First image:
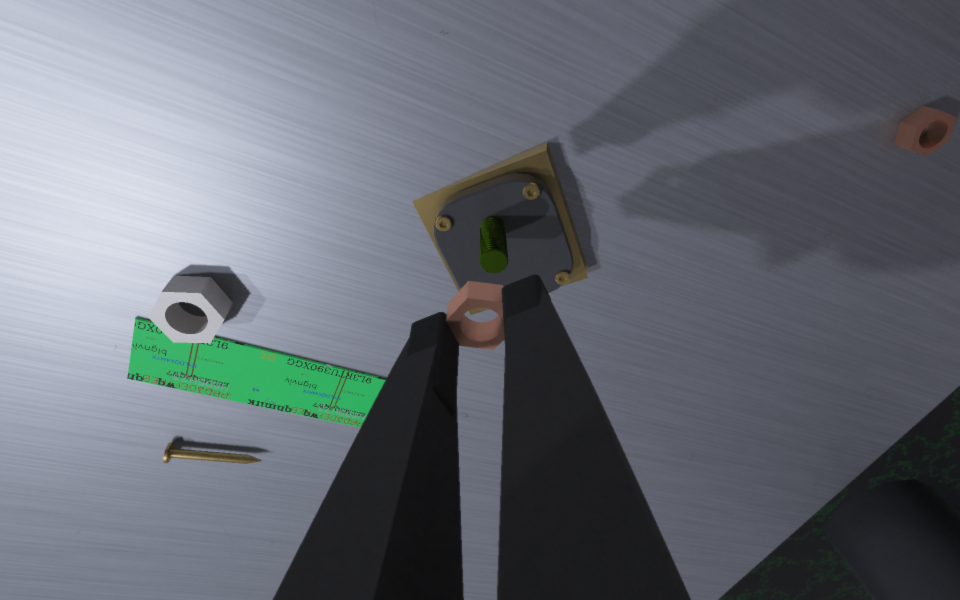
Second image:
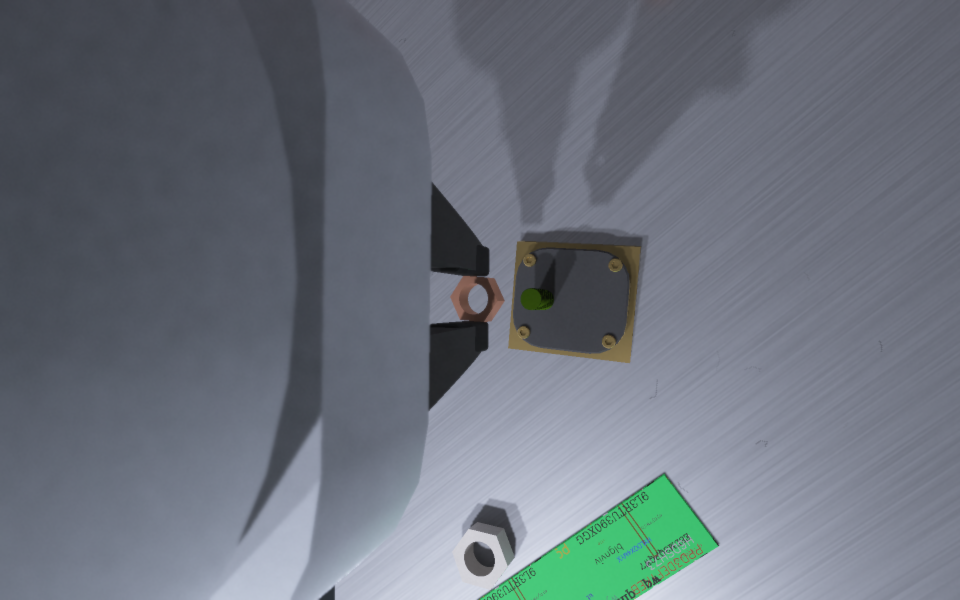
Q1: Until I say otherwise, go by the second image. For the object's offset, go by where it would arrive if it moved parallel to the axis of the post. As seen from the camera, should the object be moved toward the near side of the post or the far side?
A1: near
